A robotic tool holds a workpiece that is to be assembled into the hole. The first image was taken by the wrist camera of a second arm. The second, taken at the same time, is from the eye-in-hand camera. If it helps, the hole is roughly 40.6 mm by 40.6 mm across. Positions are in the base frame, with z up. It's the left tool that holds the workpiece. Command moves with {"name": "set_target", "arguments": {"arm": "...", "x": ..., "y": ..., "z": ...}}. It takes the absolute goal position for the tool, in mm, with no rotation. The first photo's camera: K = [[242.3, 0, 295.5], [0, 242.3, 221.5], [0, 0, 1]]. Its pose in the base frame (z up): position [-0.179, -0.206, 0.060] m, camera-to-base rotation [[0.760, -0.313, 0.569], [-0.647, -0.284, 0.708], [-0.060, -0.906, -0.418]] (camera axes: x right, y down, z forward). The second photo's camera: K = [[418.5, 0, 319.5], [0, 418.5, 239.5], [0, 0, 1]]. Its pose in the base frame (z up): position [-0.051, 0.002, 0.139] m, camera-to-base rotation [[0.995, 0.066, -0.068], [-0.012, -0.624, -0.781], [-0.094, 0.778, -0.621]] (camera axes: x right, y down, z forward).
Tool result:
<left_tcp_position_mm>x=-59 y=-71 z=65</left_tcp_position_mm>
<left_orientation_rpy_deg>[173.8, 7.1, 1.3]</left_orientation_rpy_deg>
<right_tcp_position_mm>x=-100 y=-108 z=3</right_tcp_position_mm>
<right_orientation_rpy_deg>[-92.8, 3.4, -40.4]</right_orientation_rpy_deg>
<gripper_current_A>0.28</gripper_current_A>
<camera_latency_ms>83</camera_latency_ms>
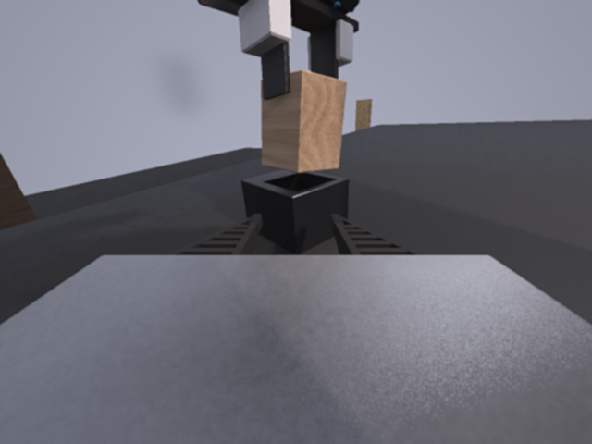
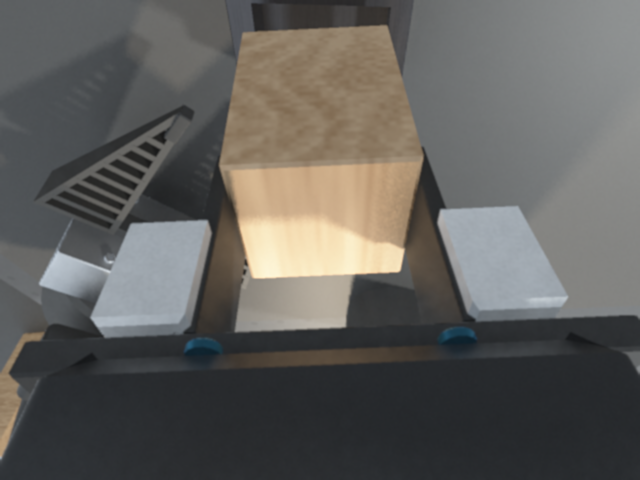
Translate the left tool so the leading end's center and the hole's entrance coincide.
{"name": "set_target", "arguments": {"arm": "left", "x": -59, "y": -70, "z": 55}}
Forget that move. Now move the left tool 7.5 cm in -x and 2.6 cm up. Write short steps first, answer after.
Now at x=-59 y=-71 z=65
Move by x=-75 y=0 z=26
x: -59 - 75 = -134
y: -71 + 0 = -71
z: 65 + 26 = 91
=> {"name": "set_target", "arguments": {"arm": "left", "x": -134, "y": -71, "z": 91}}
